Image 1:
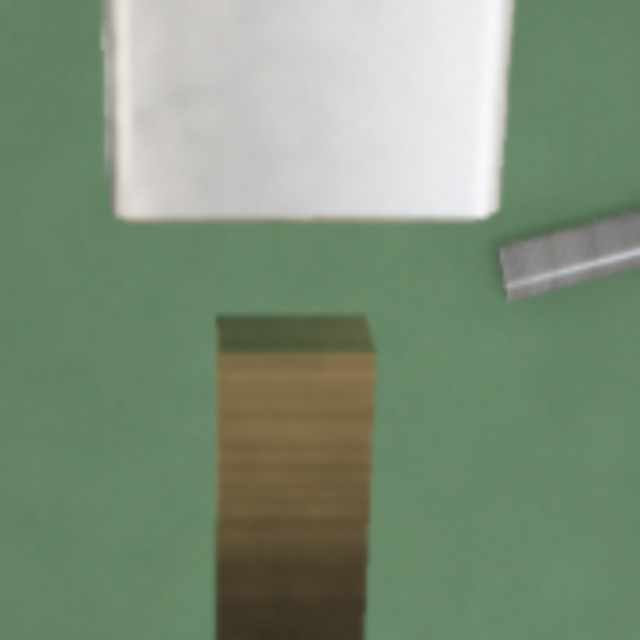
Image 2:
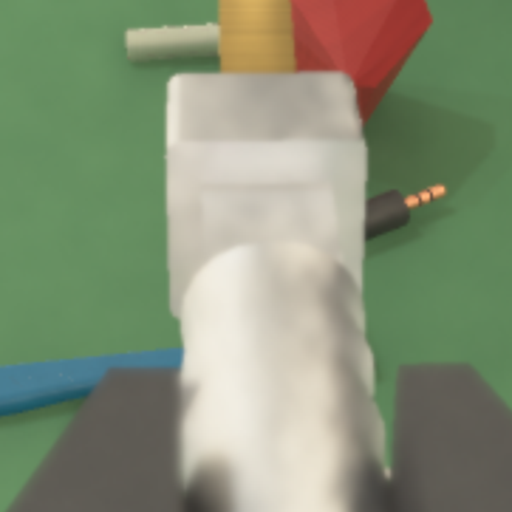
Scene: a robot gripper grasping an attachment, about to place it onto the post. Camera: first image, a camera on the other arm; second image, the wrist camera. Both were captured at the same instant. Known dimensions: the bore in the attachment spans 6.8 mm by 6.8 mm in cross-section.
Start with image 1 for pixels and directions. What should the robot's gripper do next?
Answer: Swing the attachment's tail end 7 degrees further from the camera, pivoting on its leading end. Then slide it straight on.
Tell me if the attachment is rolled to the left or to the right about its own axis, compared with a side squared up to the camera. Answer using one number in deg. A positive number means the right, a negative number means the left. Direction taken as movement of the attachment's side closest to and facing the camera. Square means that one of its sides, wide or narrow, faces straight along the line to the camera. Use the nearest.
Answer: 3
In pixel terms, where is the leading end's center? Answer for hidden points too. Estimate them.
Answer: (297, 160)
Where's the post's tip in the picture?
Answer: (293, 333)
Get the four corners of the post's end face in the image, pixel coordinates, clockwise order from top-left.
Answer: (216, 313), (365, 313), (375, 353), (217, 353)
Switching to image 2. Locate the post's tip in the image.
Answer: (258, 115)
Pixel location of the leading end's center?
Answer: (260, 158)
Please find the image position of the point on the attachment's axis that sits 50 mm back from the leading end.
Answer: (285, 483)
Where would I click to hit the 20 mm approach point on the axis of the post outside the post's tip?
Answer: (263, 241)
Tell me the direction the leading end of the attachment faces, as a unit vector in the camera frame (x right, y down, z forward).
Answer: [-0.02, -0.54, 0.84]
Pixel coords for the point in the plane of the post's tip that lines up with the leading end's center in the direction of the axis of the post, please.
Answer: (258, 116)
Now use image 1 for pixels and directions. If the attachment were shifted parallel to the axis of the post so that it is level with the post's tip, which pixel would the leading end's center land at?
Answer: (293, 332)
